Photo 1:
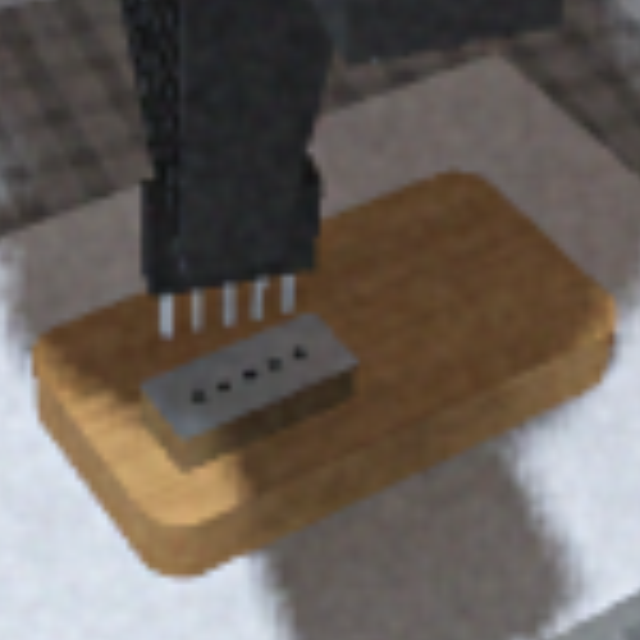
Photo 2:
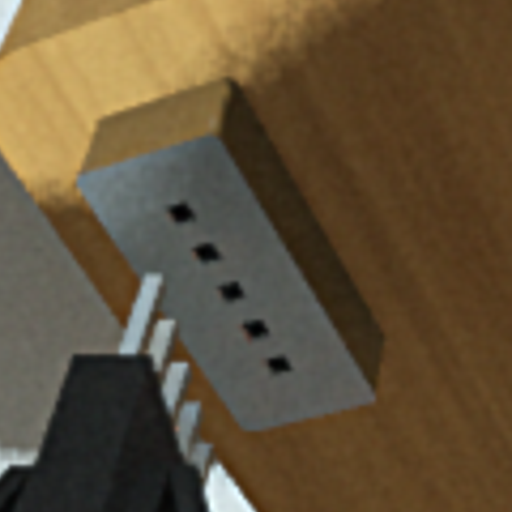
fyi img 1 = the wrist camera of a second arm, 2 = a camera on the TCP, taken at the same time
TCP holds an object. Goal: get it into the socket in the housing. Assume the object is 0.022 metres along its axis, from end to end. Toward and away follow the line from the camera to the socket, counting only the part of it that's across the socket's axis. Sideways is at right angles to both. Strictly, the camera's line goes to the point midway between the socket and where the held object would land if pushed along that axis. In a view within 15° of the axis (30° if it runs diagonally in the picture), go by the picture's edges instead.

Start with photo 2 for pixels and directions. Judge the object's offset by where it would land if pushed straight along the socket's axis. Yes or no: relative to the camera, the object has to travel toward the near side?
No
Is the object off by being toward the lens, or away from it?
Toward the lens, 3 mm.
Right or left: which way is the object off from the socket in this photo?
It's off to the left.
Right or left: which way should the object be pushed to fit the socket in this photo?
It should be pushed to the right.
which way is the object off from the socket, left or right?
left
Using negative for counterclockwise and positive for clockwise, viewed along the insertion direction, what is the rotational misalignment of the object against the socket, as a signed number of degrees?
+16°
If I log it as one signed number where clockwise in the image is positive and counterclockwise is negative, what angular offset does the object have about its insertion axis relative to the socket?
16°
